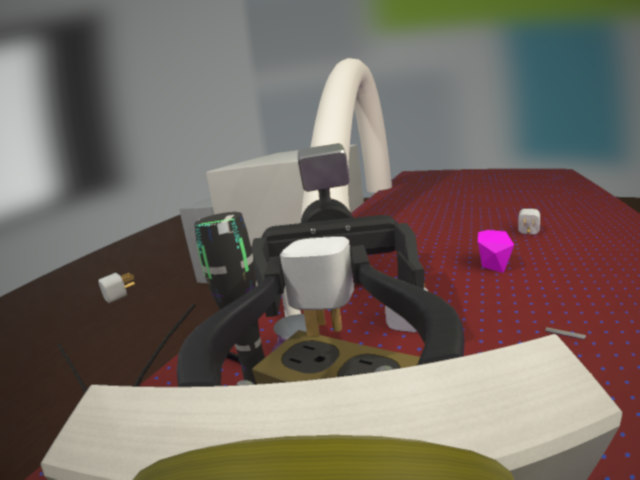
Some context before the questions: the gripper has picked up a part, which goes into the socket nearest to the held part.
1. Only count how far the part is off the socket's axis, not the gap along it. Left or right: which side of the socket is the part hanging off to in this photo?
right
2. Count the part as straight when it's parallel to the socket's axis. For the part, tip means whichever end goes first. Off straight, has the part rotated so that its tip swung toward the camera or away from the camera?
Toward the camera
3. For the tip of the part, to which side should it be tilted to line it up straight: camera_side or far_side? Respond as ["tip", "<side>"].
["tip", "far_side"]
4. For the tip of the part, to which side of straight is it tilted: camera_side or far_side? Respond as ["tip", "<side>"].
["tip", "camera_side"]
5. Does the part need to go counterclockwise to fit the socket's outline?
No
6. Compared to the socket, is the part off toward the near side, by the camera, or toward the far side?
Toward the far side, 4.1 mm.
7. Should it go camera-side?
Yes.
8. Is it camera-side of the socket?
No.
